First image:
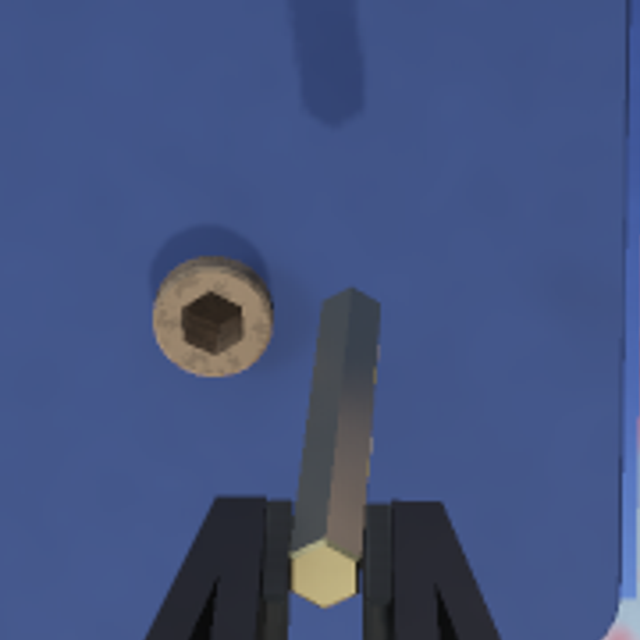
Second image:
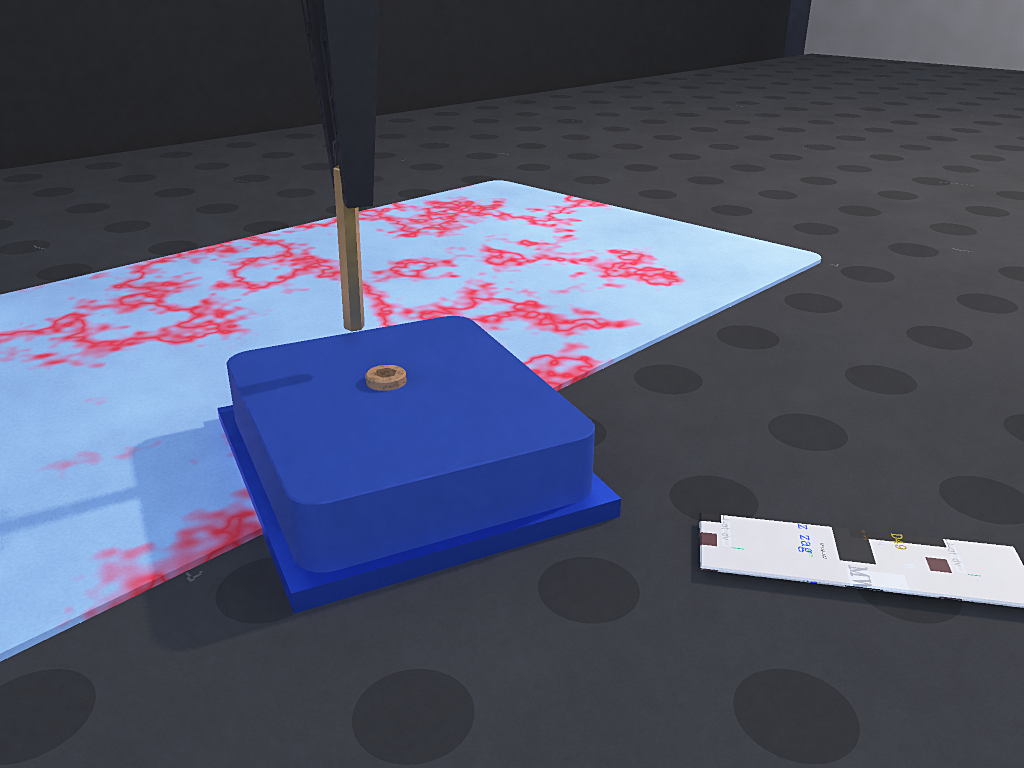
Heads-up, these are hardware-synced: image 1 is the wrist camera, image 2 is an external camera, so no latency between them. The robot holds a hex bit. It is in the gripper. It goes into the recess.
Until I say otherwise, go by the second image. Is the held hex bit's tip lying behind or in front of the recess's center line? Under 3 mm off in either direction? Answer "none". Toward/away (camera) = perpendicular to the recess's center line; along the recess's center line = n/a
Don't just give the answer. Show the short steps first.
The second image: tip at x=354, y=327, recess at x=385, y=372
The first image: tip at x=351, y=316, recess at x=212, y=323
Let g be the gap along the axis, d the offset away from the second image's camera, and s the offset to the right in the second image
s ≈ -7.3 mm
In the second image it looks 12.6 mm out along the axis: 0.9 g + 0.43 d + 0.01 s = 12.6
In the first image it looks 11.4 mm across the axis (right is positive): 1.0 d - 0.08 s = 11.4
Solving: g = 8.9 mm, d = 10.8 mm
Answer: Behind

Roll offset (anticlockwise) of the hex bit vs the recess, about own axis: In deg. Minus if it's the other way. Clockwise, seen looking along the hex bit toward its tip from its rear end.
-4

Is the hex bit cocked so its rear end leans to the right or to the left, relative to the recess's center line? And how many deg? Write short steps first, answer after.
Tip at x=354, y=327
30 mm back along its center line: x=347, y=219
If it were straight, that would be at x=345, y=218
The difference has a component of 2.4 px to the right
At about 4.01 px/mm, that's 2.4 / 4.01 = 0.6 mm
Its rear end leans asin(0.6 / 30) = 1° that way, so its tip points to the left
Answer: 1 degree right

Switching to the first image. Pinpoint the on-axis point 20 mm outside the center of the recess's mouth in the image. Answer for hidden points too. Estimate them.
x=198, y=423

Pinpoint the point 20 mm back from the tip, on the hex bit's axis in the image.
x=340, y=423

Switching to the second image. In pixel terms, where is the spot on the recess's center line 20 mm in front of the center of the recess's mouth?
x=380, y=301

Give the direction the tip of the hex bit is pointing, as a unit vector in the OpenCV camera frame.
[-0.03, 0.88, 0.47]

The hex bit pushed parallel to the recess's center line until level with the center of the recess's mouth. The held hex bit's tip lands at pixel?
x=356, y=357

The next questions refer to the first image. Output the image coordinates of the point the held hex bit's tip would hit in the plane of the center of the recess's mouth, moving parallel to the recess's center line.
x=351, y=275
